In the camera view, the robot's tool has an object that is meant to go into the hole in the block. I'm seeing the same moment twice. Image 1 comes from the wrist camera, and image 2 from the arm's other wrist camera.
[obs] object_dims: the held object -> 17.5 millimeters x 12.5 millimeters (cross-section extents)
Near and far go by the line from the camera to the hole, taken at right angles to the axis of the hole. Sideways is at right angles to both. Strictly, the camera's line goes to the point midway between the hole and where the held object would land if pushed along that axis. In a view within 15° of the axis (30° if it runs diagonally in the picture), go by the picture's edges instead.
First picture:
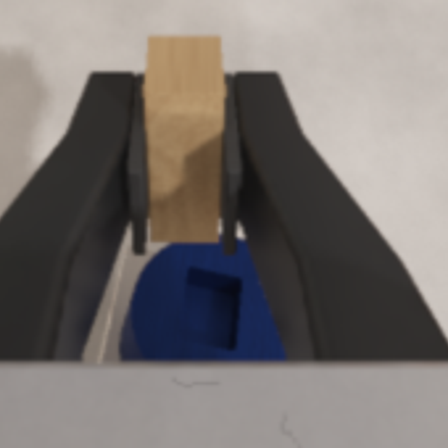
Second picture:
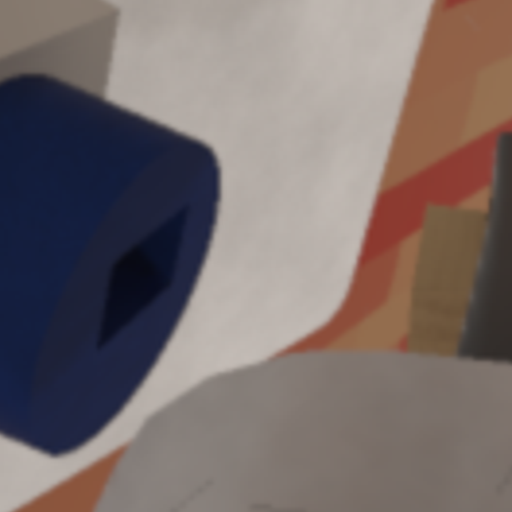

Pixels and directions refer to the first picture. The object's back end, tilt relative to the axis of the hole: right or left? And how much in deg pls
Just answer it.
Left, 15 degrees

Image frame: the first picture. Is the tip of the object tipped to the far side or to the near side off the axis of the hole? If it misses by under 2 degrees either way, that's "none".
Near side

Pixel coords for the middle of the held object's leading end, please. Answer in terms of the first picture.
(184, 209)

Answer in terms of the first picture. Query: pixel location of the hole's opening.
(211, 307)

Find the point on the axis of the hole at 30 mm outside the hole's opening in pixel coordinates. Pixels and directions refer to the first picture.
(246, 238)

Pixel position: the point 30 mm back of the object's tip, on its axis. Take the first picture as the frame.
(184, 77)

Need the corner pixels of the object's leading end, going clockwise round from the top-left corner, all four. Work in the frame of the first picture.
(153, 179), (215, 179), (218, 243), (149, 243)

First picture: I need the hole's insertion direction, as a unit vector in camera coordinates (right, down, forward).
[-0.19, 0.63, 0.75]

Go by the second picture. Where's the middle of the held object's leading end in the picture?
(416, 285)

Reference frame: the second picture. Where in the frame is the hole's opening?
(144, 274)

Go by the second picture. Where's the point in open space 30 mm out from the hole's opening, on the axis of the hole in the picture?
(369, 371)

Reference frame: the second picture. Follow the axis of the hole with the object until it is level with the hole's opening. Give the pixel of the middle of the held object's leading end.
(171, 179)

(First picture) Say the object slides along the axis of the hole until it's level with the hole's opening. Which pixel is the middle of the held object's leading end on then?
(157, 286)
